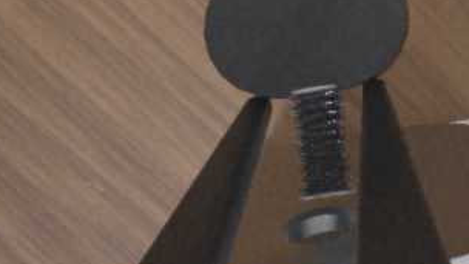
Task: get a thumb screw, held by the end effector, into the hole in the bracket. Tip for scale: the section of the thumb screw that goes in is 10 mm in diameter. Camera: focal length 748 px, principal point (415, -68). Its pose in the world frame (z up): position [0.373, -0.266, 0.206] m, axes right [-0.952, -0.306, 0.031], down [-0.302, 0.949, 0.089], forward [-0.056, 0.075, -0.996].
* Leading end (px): (328, 196)
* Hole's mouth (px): (319, 224)
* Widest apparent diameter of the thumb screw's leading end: 59 px
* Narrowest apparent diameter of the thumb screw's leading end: 2 px
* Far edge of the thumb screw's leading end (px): (327, 195)
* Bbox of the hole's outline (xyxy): [287, 209, 351, 241]
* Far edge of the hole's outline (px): (317, 210)
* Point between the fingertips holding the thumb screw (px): (317, 96)
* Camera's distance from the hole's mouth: 13.0 cm
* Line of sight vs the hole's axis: 65°
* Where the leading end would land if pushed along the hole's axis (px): (330, 212)
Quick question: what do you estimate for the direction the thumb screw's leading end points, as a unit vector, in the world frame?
[-0.41, 0.84, 0.36]
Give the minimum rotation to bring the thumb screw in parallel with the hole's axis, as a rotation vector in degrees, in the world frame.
[-19, -9, 0]
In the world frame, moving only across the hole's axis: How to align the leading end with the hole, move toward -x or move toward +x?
+x
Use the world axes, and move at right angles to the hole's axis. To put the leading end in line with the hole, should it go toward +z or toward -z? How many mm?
+z, 4 mm
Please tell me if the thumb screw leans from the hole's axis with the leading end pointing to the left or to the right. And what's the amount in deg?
Left, 3°
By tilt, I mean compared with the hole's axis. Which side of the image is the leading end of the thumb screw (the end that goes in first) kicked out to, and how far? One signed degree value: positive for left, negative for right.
3°
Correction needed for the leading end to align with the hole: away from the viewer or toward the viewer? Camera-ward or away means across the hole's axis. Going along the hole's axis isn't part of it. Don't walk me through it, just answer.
Toward
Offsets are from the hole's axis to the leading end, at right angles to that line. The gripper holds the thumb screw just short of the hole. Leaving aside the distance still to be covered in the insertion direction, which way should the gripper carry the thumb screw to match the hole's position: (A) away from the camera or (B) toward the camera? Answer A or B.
B
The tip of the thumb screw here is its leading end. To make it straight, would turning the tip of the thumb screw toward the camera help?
No
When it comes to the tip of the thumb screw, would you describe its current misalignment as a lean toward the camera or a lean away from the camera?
Toward
